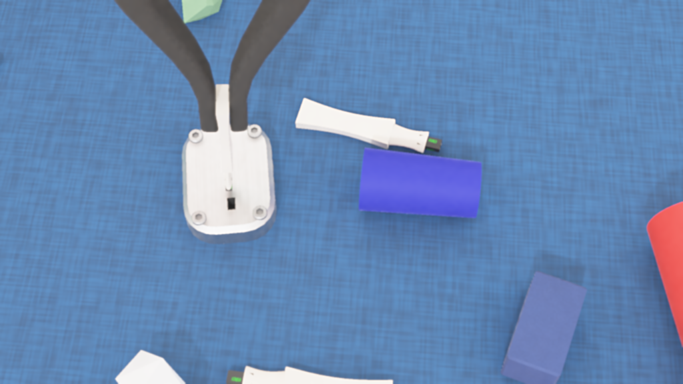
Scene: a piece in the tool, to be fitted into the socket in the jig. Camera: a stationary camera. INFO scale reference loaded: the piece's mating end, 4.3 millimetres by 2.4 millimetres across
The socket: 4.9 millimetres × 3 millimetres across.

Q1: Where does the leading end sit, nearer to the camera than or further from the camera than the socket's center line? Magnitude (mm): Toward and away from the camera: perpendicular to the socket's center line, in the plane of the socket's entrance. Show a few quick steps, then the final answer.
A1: Leading end at x=229, y=185, socket at x=231, y=203
Gap along the axis ≈ 2.5 mm
Pushed straight in, it lands at x=229, y=189
Its miss has a component of 14.4 px further from the camera
Scale that way ≈ 2.5 px/mm
Offset = 14.4 / 2.5 = 5.8 mm
=> further, 5.8 mm
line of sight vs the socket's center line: 28°
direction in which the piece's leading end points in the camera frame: [-0.06, 0.48, 0.87]
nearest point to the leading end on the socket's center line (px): x=230, y=200
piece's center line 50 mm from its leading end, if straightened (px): x=213, y=109
